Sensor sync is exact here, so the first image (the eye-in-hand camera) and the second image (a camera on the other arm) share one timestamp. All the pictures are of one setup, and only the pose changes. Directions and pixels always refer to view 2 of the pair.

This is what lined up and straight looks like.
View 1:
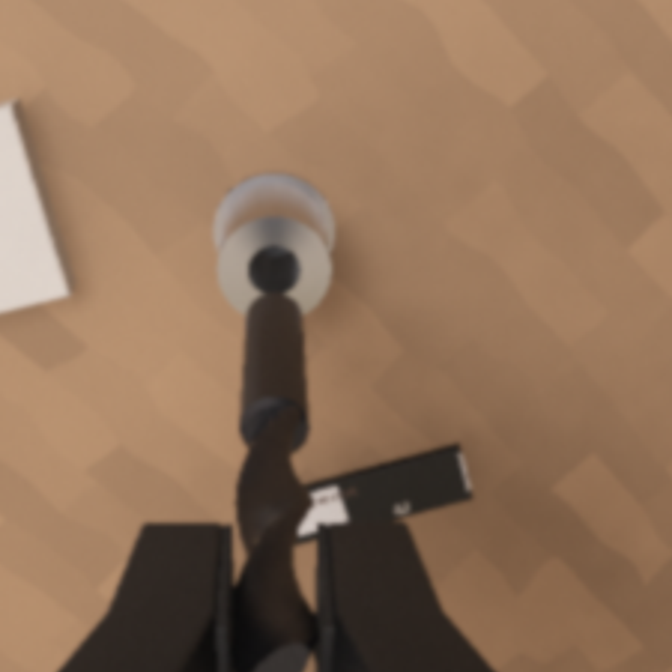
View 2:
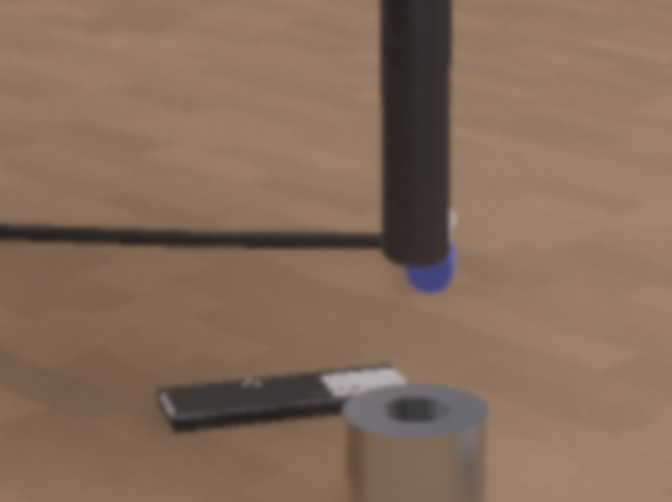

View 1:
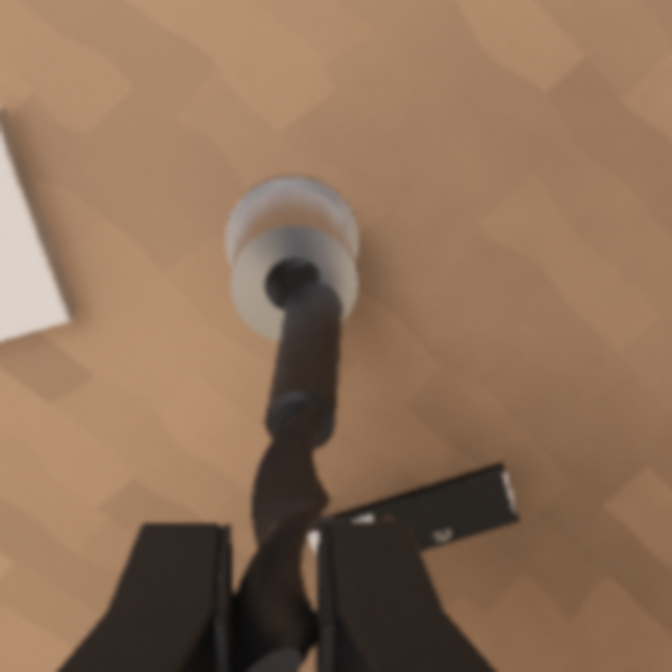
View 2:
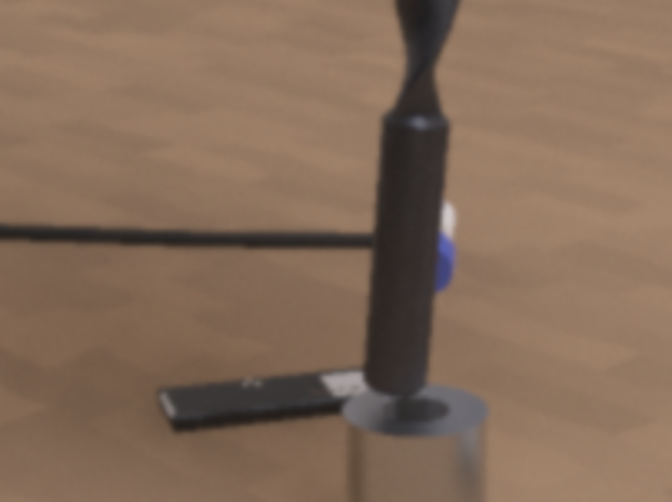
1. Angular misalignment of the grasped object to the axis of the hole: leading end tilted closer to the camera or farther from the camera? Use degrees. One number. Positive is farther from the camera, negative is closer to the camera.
-1.3
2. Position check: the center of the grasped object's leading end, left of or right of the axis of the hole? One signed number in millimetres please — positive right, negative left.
-3
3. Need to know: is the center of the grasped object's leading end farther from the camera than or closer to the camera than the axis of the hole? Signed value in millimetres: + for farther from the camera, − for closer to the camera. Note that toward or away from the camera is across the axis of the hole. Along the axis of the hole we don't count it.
3
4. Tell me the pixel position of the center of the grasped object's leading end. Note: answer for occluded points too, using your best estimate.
(394, 388)
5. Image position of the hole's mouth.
(415, 409)
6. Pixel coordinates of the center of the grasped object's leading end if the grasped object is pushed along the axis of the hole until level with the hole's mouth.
(394, 401)
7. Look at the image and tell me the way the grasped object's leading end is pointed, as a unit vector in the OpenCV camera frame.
[-0.10, 0.89, 0.45]
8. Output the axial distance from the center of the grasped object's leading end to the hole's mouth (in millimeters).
2

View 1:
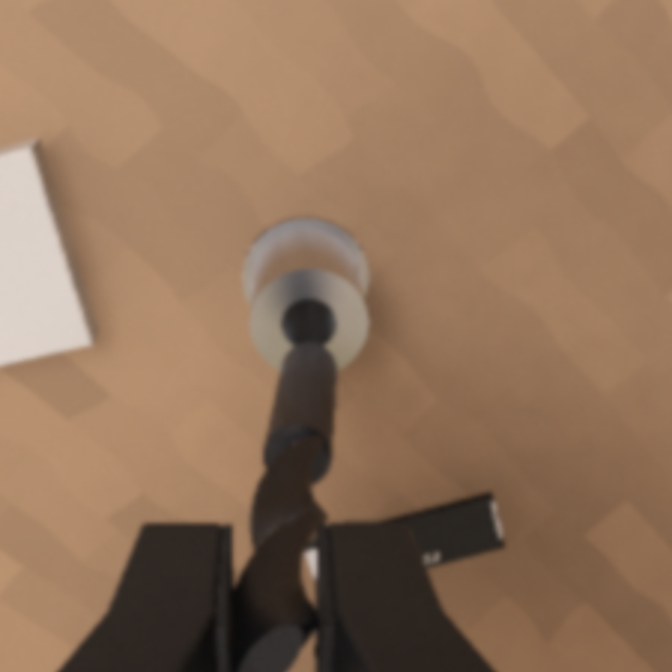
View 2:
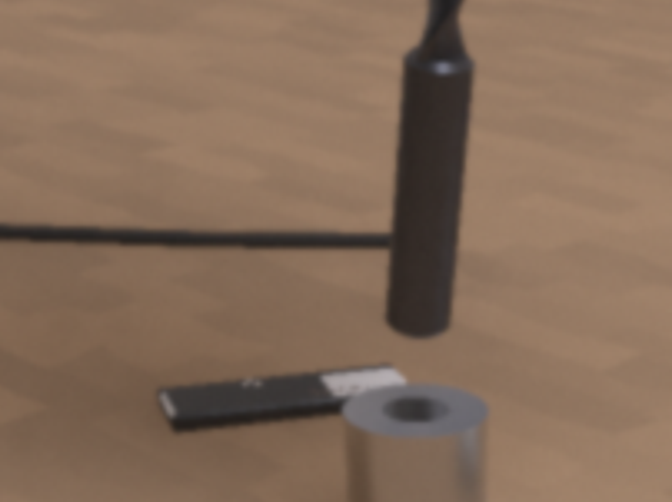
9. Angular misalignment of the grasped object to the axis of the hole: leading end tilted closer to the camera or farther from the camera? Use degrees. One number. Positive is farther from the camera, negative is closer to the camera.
7.1
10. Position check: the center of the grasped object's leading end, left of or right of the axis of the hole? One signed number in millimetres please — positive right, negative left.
0
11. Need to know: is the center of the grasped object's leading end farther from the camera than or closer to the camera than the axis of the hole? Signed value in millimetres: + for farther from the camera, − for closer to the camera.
3
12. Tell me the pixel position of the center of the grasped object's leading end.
(417, 327)
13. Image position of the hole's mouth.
(415, 409)
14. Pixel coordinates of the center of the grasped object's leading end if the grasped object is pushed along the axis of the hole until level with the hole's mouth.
(417, 401)
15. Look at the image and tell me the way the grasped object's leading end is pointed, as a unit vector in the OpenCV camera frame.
[-0.10, 0.81, 0.58]
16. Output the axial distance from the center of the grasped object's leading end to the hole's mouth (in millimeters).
12

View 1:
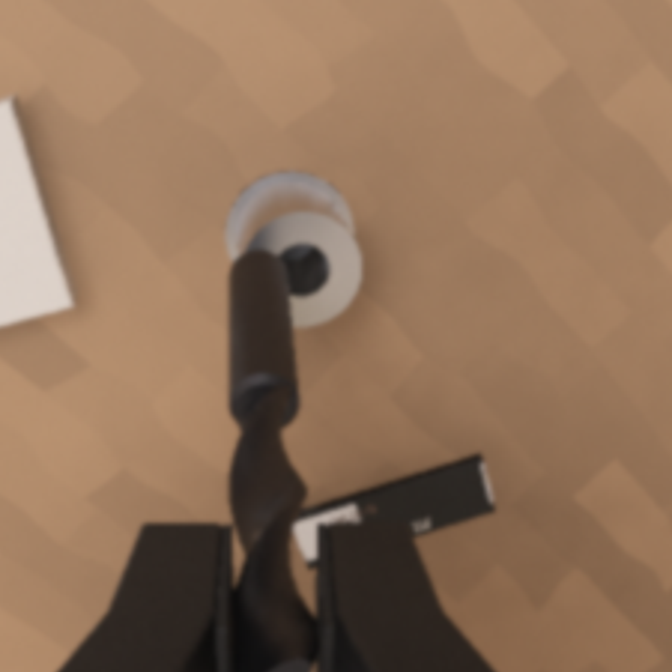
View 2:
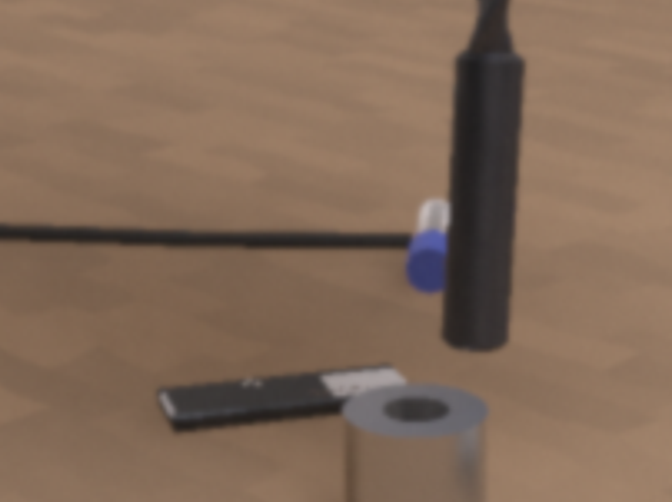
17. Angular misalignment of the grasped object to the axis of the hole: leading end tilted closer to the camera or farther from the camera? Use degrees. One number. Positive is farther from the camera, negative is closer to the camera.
-8.5
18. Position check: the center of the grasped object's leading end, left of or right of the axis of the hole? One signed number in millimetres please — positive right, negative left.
9
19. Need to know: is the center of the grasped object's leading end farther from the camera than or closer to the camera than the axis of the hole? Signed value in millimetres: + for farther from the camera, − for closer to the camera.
-3
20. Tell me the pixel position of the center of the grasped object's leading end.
(474, 346)
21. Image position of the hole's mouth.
(415, 409)
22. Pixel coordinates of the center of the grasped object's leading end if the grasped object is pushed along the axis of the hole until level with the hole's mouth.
(473, 418)
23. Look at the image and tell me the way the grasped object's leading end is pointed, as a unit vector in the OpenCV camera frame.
[-0.06, 0.94, 0.34]
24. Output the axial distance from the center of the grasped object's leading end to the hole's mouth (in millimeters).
12
